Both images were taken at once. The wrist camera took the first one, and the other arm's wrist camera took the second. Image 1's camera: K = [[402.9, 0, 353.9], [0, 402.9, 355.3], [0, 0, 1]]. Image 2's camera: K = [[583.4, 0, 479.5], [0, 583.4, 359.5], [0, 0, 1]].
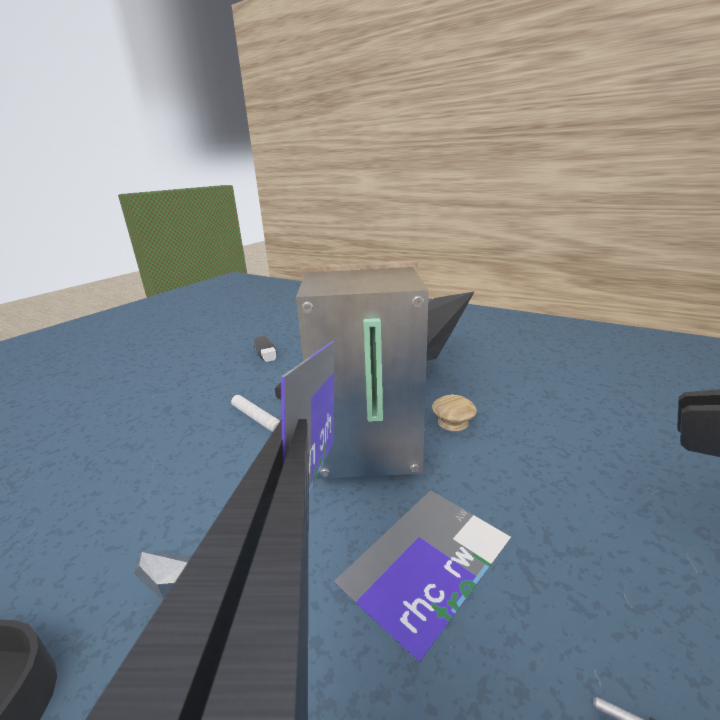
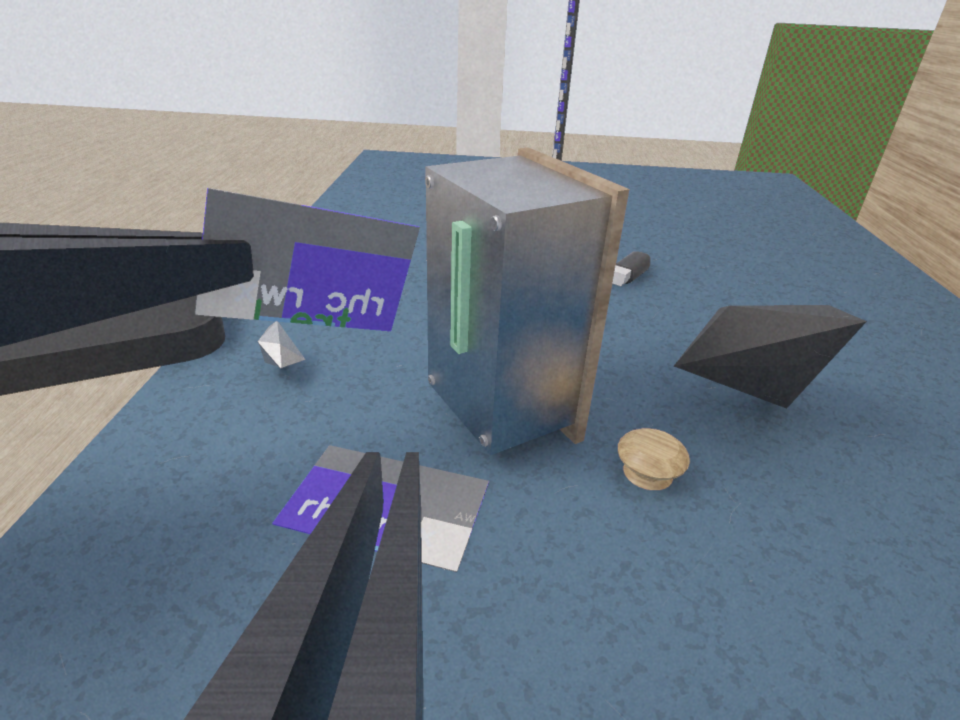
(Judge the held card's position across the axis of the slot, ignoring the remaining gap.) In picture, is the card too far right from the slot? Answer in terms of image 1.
No
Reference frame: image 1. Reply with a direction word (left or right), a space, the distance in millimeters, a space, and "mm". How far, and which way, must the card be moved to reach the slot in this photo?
right 22 mm
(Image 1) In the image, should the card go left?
No
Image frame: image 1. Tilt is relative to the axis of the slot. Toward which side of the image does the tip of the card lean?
Right
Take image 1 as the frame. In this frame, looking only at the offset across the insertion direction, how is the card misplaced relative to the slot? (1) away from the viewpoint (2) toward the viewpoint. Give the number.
1
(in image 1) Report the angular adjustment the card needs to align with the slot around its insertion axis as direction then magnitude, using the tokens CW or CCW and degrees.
CCW 3
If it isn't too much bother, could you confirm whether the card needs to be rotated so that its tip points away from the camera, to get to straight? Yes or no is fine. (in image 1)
No
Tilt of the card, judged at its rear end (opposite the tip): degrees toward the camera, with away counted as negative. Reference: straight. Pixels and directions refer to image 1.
16°
